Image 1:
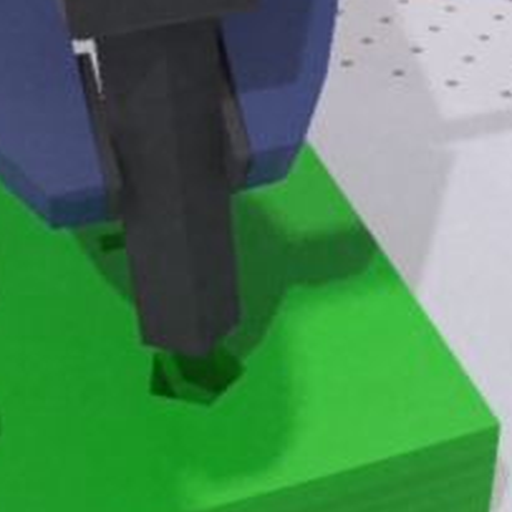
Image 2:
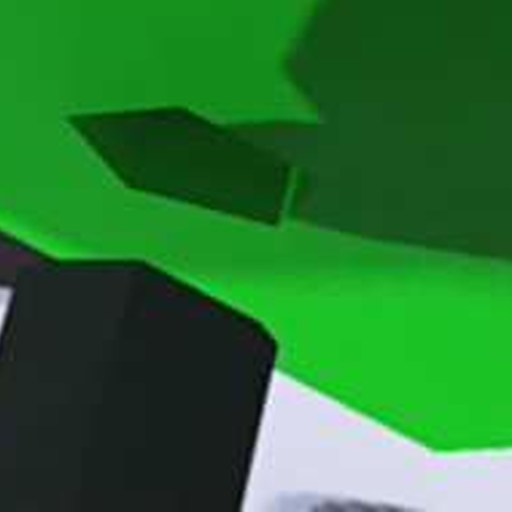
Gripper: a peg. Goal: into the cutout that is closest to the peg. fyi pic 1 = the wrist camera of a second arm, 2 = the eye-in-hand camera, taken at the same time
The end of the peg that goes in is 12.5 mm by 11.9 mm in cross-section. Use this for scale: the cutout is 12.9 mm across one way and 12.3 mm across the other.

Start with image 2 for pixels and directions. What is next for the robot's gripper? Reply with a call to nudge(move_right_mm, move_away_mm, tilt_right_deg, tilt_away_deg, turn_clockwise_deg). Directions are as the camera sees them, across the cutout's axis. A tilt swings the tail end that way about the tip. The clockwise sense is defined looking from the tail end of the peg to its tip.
nudge(0.2, -0.1, 0, 0, 0)
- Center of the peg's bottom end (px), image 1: (188, 327)
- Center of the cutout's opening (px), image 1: (194, 370)
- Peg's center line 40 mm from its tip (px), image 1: (151, 30)
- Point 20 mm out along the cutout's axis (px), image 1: (178, 244)
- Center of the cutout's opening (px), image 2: (192, 164)
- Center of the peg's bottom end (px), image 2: (153, 301)
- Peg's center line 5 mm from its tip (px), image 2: (126, 402)
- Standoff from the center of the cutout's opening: 7 mm
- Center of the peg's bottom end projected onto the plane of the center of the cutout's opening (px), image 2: (189, 164)
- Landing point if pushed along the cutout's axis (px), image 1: (194, 371)

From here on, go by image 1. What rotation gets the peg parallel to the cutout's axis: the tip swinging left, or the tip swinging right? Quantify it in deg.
0 degrees

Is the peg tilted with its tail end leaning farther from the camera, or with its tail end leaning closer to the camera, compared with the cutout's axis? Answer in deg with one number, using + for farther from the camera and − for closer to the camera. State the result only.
0
